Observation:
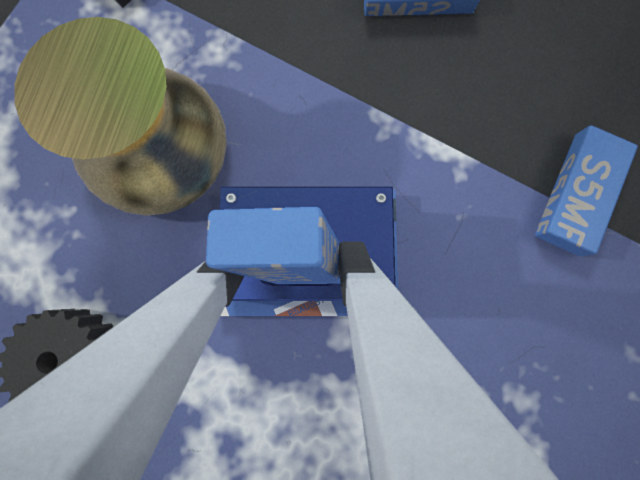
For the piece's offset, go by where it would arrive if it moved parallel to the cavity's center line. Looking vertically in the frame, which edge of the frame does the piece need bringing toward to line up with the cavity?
The top edge
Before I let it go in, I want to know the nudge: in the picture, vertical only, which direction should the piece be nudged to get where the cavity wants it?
Up
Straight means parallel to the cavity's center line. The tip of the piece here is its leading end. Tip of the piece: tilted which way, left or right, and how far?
8° to the right
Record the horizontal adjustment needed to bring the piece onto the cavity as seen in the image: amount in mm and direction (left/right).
4.7 mm left
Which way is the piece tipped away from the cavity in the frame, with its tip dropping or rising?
dropping
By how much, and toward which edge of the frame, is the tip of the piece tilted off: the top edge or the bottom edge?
2° toward the bottom edge
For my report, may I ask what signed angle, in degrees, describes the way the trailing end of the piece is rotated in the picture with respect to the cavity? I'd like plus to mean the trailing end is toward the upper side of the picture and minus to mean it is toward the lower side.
+2°
